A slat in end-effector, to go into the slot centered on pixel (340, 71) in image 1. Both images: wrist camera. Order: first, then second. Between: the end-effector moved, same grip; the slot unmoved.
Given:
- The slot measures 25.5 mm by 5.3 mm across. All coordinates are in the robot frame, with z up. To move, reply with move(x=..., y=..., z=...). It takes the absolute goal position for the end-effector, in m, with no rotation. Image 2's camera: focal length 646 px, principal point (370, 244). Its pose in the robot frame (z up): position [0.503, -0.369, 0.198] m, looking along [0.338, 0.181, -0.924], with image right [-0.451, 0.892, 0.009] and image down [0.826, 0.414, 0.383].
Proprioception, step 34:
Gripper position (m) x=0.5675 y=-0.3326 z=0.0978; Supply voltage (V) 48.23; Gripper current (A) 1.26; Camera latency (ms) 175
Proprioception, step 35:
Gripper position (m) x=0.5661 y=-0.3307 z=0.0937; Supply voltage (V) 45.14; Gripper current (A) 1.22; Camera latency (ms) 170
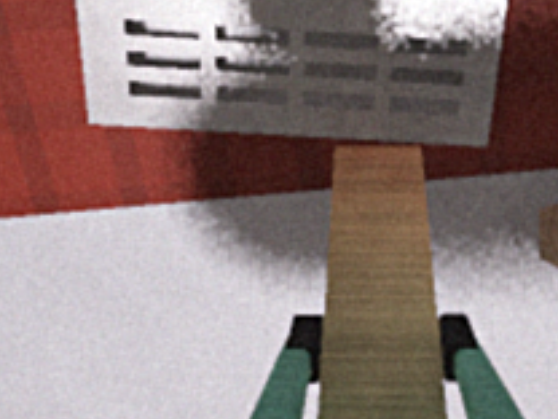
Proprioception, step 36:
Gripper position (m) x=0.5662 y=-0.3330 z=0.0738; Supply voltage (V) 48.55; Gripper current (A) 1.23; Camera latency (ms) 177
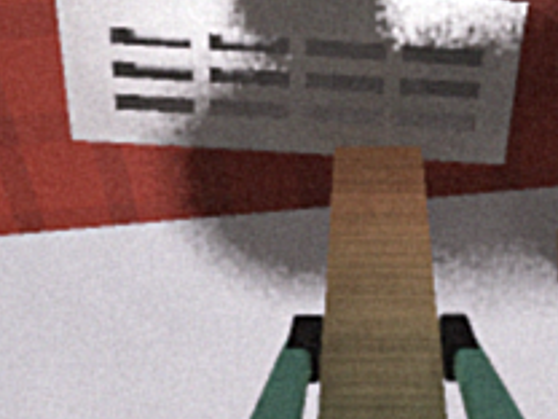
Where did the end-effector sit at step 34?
x=0.5675 y=-0.3326 z=0.0978
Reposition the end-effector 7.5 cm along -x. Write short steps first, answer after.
Now at x=0.5662 y=-0.3330 z=0.0738
Move by x=-0.0750 y=0.0000 z=0.0000
x: 0.5662 - 0.0750 = 0.4912
y: -0.3330 + 0.0000 = -0.3330
z: 0.0738 + 0.0000 = 0.0738
Answer: move(x=0.4912, y=-0.3330, z=0.0738)
